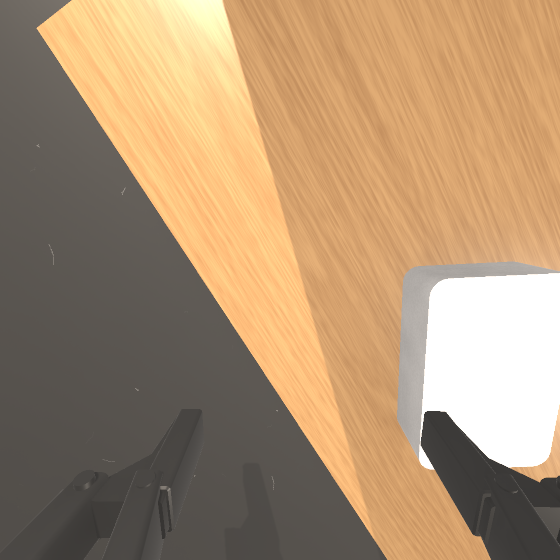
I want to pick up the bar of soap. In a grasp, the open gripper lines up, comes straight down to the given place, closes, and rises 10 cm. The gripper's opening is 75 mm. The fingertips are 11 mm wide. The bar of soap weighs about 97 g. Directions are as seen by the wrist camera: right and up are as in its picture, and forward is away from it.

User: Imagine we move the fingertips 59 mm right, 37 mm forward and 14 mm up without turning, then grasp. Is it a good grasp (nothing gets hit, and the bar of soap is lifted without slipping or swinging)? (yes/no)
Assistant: no

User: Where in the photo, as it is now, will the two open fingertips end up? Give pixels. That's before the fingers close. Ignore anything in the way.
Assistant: [349, 357] and [510, 358]

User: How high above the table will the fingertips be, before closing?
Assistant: 6 mm
